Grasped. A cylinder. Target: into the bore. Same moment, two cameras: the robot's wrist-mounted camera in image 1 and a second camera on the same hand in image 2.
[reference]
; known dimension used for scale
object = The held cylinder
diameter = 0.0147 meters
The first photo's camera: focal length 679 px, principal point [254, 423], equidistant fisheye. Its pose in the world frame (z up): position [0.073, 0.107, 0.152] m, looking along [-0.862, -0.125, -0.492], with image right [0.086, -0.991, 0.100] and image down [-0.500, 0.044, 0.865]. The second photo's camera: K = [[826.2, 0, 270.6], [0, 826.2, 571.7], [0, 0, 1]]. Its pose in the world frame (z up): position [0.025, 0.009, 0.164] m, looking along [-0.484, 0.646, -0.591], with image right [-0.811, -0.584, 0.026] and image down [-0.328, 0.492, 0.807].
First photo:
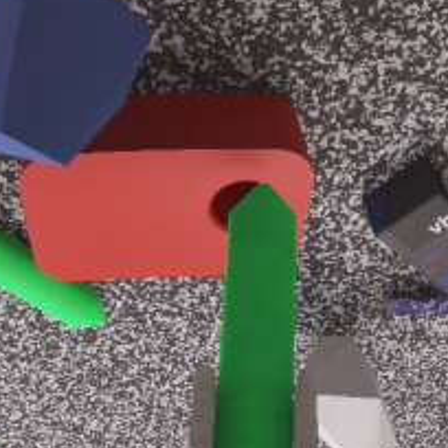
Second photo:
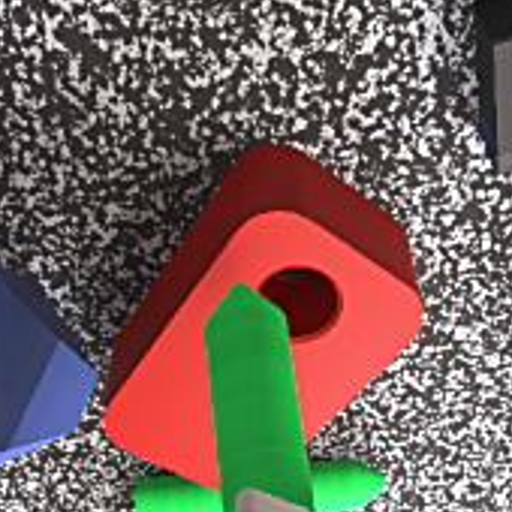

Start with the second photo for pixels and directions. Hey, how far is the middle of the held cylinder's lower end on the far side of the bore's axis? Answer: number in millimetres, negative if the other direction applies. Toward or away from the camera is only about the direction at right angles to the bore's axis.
-11.0

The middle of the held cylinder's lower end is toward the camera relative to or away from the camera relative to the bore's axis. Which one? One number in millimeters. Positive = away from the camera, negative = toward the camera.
-11.0

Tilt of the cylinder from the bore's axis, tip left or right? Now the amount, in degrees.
5° left

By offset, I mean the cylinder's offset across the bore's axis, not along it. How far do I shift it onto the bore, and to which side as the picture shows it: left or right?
10.5 mm to the right

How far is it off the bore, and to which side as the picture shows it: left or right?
10.5 mm to the left

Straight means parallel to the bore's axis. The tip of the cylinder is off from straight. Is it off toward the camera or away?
toward

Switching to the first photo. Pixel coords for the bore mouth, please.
[245, 208]

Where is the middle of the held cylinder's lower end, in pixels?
[264, 187]

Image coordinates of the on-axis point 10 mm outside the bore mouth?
[248, 235]

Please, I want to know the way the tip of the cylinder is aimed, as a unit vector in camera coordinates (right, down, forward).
[0.04, -0.95, 0.32]

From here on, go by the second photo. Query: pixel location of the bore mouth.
[296, 306]

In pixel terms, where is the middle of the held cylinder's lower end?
[240, 290]

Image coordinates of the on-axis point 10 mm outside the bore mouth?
[298, 338]

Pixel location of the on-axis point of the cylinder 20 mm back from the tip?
[252, 380]

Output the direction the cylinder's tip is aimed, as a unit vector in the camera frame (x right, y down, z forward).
[-0.12, -0.91, 0.40]

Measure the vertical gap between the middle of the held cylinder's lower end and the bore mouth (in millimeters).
9.8

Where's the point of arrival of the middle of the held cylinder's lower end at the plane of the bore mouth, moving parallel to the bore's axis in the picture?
[240, 259]

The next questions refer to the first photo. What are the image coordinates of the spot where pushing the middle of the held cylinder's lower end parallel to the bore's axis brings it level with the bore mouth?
[259, 161]
